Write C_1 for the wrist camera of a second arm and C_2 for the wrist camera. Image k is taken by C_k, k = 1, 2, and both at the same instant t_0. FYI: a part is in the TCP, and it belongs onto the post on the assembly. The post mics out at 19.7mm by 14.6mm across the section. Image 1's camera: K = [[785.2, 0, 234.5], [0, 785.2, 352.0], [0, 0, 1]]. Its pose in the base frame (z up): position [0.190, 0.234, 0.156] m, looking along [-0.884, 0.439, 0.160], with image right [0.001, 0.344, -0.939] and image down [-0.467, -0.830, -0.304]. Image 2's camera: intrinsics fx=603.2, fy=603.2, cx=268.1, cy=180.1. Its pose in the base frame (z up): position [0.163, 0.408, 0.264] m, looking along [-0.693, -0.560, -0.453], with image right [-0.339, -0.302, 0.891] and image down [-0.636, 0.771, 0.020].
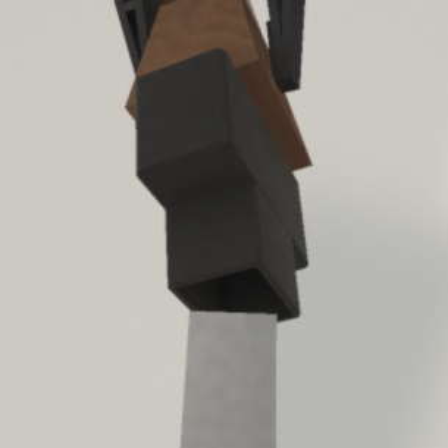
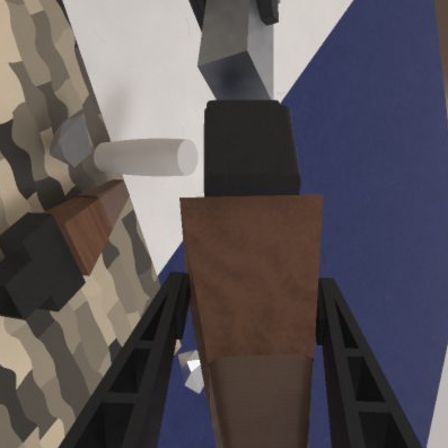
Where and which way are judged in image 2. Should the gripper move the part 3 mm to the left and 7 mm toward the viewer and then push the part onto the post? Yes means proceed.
No. Swing the part's rear end 4 degrees to the left and 4 degrees away from the viewer, pivoting on its leading end. Twist it 23 degrees anticlockwise, as seen from its rear end. Then make that move, and slide it straight on.
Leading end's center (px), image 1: (237, 303)
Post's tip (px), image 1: (231, 341)
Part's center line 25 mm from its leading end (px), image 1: (228, 198)
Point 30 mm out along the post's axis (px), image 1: (236, 207)
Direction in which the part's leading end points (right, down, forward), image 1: [0.07, 0.90, -0.43]
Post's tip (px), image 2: (236, 85)
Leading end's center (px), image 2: (242, 135)
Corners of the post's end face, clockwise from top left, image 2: (197, 66), (247, 50), (273, 104), (226, 117)
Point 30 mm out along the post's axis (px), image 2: (231, 163)
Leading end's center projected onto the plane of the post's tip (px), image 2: (244, 105)
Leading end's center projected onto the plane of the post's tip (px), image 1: (235, 360)

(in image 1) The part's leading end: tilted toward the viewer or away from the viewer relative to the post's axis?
Away

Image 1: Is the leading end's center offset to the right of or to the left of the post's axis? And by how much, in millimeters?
1 mm right

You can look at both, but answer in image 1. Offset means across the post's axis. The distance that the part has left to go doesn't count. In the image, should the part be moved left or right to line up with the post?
Left

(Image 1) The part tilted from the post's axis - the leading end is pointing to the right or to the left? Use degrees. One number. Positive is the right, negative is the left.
+6
